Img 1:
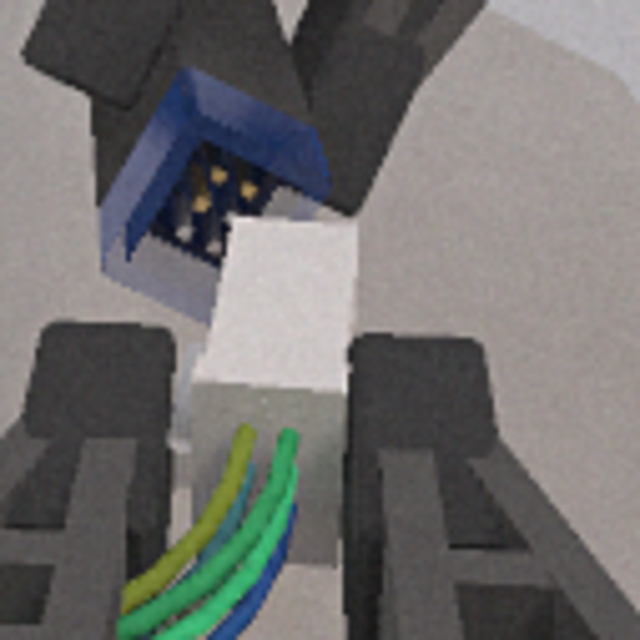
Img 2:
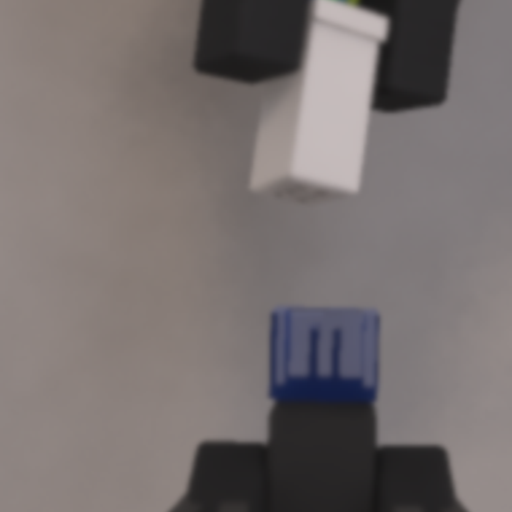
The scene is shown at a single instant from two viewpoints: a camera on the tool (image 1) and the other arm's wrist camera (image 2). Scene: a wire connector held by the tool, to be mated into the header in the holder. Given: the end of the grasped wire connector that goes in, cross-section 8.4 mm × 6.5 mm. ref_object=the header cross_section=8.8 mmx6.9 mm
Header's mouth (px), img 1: [216, 226]
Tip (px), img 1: [294, 287]
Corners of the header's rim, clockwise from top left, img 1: [201, 137], [306, 189], [230, 313], [126, 264]
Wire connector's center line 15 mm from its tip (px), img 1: [268, 462]
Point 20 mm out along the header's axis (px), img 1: [248, 398]
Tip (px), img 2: [302, 193]
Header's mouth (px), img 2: [326, 310]
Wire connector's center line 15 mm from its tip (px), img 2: [325, 33]
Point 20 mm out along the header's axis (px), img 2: [331, 88]
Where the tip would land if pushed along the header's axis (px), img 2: [299, 311]
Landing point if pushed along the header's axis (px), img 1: [273, 206]
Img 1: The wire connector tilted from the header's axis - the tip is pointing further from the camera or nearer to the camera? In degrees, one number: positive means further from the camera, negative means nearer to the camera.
-4
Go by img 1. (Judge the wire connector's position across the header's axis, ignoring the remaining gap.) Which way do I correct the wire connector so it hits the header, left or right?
left
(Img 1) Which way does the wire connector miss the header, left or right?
right
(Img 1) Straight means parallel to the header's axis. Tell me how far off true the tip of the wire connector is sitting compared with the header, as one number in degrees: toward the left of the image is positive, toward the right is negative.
-12°
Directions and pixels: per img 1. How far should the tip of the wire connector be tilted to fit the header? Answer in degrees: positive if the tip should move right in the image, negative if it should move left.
-12°
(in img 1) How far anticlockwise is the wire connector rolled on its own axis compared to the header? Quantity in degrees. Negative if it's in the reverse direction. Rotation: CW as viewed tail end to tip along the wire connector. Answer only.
28
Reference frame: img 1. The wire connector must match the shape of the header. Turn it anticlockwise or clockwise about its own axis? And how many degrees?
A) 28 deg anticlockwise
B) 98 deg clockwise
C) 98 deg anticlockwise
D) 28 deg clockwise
D
